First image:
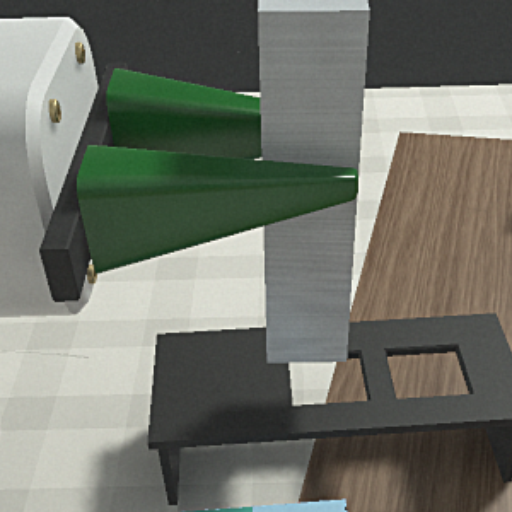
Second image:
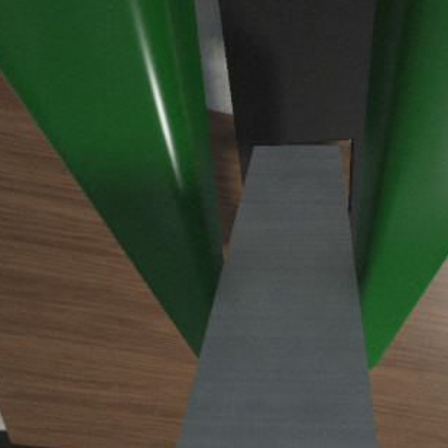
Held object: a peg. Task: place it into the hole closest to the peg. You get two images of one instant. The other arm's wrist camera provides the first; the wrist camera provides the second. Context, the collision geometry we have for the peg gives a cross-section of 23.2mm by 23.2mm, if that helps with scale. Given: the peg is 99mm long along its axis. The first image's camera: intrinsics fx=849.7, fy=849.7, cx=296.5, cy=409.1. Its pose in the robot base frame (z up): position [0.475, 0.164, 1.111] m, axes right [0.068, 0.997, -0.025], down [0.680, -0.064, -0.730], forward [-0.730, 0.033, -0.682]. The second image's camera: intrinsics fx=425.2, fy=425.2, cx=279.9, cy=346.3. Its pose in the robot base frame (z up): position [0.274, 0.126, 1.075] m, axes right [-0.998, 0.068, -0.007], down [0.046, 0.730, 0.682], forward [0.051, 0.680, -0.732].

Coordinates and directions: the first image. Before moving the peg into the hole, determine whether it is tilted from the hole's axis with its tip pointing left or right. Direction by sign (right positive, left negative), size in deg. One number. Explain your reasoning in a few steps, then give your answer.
Tip at (305, 336)
50 mm back along its center line: (308, 189)
If it were straight, that would be at (302, 185)
The difference has a component of 6.2 px right
At about 3.85 px/mm, that's 6.2 / 3.85 = 1.6 mm
Its back end leans asin(1.6 / 50) = 2° that way, so its tip points left
Final answer: -2
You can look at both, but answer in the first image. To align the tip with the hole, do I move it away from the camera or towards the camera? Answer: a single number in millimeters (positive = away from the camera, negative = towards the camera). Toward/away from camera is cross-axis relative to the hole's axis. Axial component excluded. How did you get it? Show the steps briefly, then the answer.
The first image: tip at (305, 336), hole at (327, 376)
The second image: tip at (296, 187), hole at (315, 180)
Let g be the gap along the axis, d the offset away from the first image's camera, and s the offset to the right in the first image
s ≈ -6.7 mm
In the first image it looks 12.1 mm out along the axis: 0.76 g + 0.65 d + 0.01 s = 12.1
In the second image it looks -5.6 mm across the axis (right is positive): 0.98 d - 0.2 s = -5.6
Solving: g = 22.1 mm, d = -7.1 mm
Final answer: 7.1
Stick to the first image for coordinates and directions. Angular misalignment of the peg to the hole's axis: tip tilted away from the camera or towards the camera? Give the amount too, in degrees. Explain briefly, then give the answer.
Tip at (305, 336)
50 mm back along its center line: (308, 189)
If it were straight, that would be at (302, 185)
The difference has a component of 4.3 px towards the camera
At about 1.89 px/mm, that's 4.3 / 1.89 = 2.3 mm
Its back end leans asin(2.3 / 50) = 3° that way, so its tip points away from the camera
Final answer: away, 3°
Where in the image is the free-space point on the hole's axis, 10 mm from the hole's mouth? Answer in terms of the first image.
(327, 352)
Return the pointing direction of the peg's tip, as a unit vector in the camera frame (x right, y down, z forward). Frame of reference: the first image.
[-0.01, 0.70, 0.72]
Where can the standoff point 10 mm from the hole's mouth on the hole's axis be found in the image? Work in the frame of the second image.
(316, 192)
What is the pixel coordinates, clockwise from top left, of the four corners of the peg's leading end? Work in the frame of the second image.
(254, 145), (339, 145), (334, 223), (259, 223)
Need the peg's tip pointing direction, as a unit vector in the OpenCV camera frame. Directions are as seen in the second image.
[0.05, -0.70, 0.71]
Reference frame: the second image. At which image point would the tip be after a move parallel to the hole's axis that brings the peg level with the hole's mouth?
(295, 159)
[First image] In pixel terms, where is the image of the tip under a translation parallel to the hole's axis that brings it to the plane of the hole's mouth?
(306, 391)
